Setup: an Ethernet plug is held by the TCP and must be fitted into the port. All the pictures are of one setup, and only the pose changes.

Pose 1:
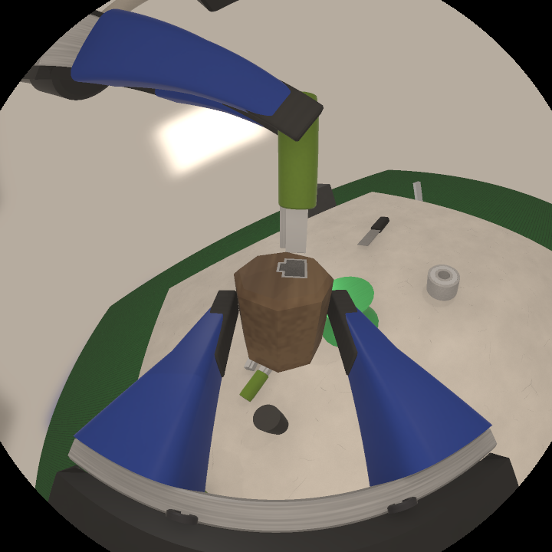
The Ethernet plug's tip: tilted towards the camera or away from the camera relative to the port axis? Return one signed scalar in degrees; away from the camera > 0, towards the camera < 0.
0

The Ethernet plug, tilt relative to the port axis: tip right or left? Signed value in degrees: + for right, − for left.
0
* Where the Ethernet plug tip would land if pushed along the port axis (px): (295, 267)

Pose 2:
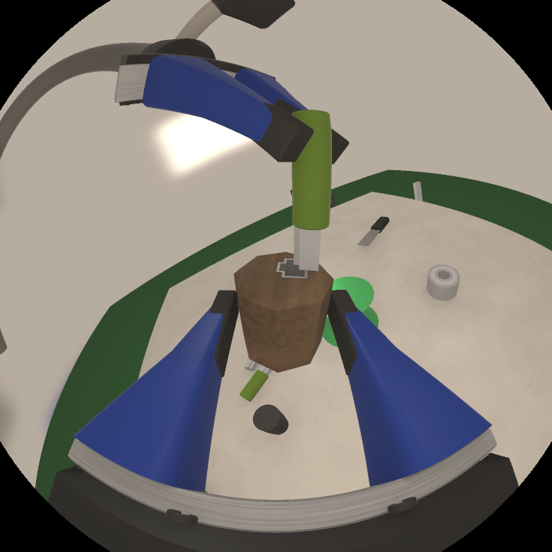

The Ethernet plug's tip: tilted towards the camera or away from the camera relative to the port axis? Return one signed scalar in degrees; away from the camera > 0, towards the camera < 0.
0

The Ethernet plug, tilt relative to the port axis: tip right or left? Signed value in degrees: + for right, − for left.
2
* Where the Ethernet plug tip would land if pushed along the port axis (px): (308, 269)

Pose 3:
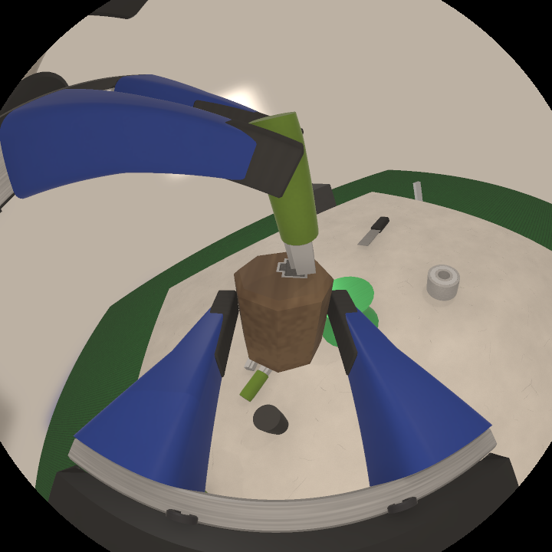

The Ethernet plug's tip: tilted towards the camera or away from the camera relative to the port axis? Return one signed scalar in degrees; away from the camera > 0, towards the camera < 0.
18

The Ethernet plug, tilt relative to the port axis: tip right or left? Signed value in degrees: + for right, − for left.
11
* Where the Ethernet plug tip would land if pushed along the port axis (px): (305, 268)

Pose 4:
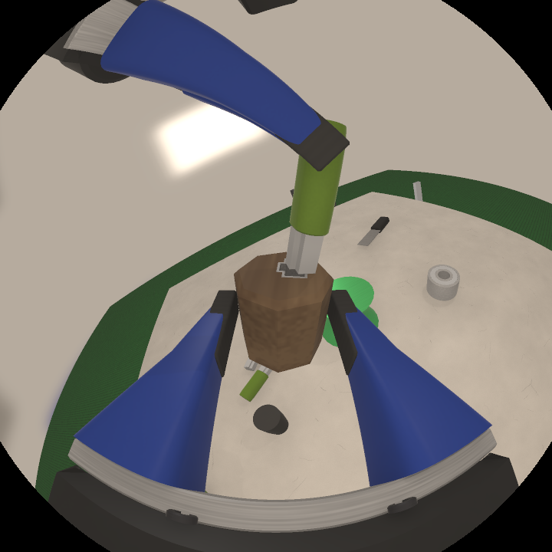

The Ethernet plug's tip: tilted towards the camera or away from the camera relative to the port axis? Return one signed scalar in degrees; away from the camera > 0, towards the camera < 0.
-1

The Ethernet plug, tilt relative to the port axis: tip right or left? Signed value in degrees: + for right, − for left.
-7
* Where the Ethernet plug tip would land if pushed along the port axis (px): (301, 268)
